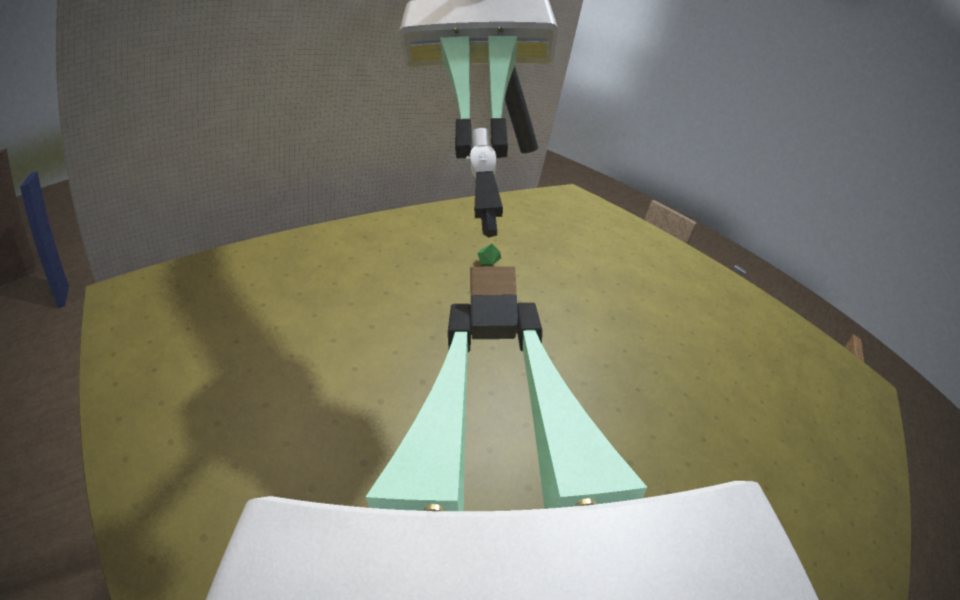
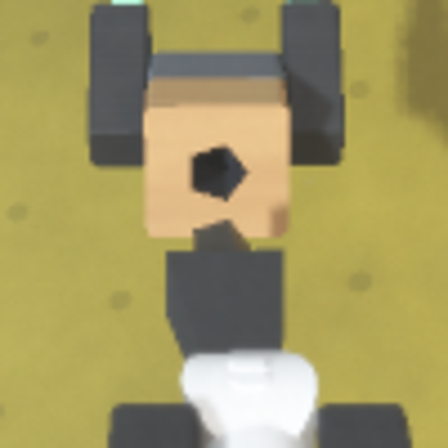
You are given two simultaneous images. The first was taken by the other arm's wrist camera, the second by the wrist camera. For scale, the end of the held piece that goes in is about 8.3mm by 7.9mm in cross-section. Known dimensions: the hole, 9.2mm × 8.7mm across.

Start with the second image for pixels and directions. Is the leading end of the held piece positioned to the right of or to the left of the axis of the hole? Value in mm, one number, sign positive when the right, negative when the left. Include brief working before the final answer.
Leading end at [218, 245], hole at [217, 172]
Gap along the axis ≈ 25.7 mm
Pushed straight in, it lands at [217, 181]
Its miss has a component of 0.4 px to the right
Scale that way ≈ 6.61 px/mm
Offset = 0.4 / 6.61 = 0.1 mm
So: 0.1
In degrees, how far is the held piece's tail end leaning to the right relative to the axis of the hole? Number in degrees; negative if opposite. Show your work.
Leading end at [218, 245]
50 mm back along its center line: [247, 410]
If it were straight, that would be at [221, 410]
The difference has a component of 25.8 px to the right
At about 8.79 px/mm, that's 25.8 / 8.79 = 2.9 mm
Its tail end leans asin(2.9 / 50) = 3° that way, so its leading end points to the left
So: 3
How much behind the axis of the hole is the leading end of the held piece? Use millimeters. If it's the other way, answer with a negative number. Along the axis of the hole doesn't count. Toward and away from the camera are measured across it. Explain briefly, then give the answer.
The second image: leading end at [218, 245], hole at [217, 172]
The first image: leading end at [490, 233], hole at [492, 276]
Let g be the gap along the axis, d the offset away from the second image's camera, and s the offset to the right in the second image
s ≈ 0.1 mm
In the second image it looks 10.0 mm out along the axis: 0.34 g + 0.94 d = 10.0
In the first image it looks 22.6 mm out along the axis: 0.9 g - 0.43 d + 0.02 s = 22.6
Solving: g = 25.7 mm, d = 1.3 mm
So: 1.3
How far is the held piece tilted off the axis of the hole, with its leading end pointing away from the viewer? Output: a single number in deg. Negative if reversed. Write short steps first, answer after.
If it were straight, the held piece would be seen about 22° from end-on
It's seen about 22° from end-on
Its tail end leans 22 - 22 = 0°
So: 0
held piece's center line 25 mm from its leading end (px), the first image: [486, 196]
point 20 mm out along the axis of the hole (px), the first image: [491, 241]
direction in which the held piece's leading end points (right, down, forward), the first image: [0.07, 0.92, -0.38]
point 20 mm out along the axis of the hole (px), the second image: [217, 220]
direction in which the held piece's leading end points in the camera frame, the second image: [-0.07, -0.45, 0.89]
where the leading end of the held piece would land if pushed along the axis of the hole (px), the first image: [492, 277]
